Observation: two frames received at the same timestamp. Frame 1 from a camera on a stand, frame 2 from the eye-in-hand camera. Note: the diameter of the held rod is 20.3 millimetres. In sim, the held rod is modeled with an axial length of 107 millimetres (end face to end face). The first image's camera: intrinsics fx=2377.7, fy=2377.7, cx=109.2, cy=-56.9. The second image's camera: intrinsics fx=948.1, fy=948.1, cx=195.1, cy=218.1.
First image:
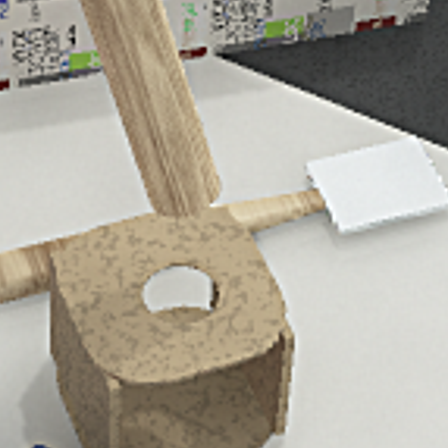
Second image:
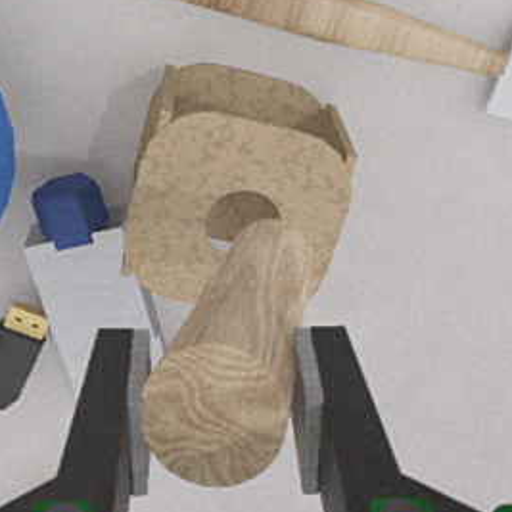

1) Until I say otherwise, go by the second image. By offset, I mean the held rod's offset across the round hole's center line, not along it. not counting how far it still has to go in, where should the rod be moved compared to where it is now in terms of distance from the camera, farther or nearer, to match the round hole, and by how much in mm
farther, 5.8 mm
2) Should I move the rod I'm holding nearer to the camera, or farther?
I should move it farther.
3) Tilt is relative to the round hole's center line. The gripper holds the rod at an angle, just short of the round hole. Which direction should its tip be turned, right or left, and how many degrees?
Left, 6.4 degrees
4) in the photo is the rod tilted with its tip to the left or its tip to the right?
right
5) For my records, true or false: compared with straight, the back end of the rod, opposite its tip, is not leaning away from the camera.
True
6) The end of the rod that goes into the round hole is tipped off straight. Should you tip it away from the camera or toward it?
toward
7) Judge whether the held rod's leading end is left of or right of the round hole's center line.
Right
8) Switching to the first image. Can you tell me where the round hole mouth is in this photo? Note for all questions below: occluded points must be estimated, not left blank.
(180, 291)
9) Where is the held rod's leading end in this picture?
(185, 193)
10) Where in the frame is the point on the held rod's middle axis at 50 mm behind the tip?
(138, 53)
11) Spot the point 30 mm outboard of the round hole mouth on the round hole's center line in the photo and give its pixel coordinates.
(184, 222)
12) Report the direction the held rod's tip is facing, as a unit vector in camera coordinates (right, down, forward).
[0.27, 0.80, 0.54]
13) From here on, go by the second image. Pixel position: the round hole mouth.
(243, 226)
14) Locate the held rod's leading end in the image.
(270, 259)
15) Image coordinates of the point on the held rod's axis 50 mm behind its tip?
(252, 310)
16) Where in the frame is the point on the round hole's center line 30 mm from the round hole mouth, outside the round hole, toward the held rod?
(249, 278)
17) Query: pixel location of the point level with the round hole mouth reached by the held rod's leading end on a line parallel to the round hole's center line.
(262, 205)
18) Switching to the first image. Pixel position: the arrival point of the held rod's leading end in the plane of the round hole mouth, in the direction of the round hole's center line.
(181, 269)
